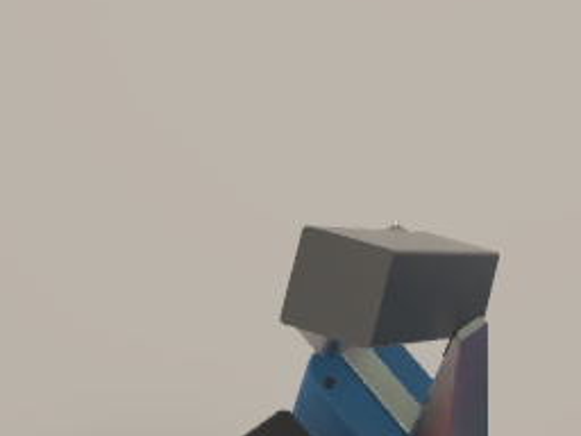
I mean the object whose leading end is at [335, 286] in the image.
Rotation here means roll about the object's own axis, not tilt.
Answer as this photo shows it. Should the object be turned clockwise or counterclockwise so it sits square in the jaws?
clockwise

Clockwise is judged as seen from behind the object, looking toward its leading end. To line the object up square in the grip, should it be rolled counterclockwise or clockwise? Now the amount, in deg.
counterclockwise, 31 deg

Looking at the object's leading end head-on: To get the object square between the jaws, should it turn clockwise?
yes
